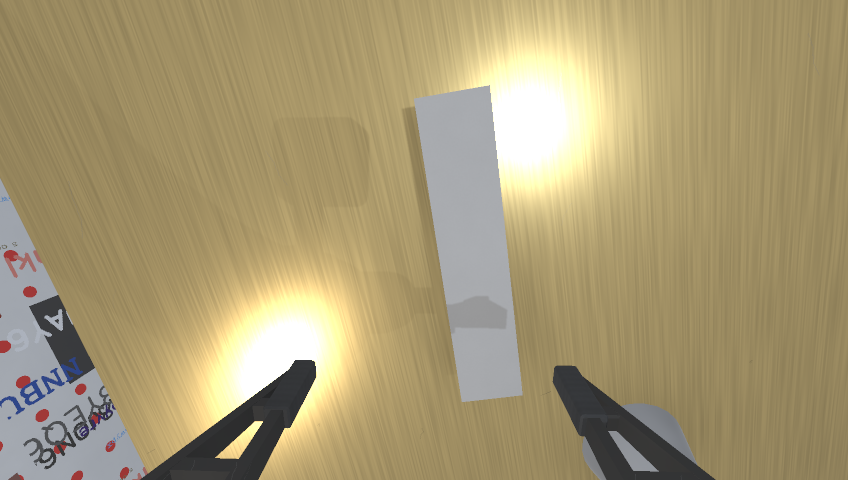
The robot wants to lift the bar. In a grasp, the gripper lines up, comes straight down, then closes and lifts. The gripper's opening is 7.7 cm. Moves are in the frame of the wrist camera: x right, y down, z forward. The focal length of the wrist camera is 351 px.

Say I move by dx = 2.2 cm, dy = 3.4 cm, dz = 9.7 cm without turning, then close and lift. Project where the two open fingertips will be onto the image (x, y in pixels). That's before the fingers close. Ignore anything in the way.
[402, 365] and [530, 368]

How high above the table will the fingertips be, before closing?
1.3 cm

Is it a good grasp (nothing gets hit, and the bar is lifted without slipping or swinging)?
Yes.
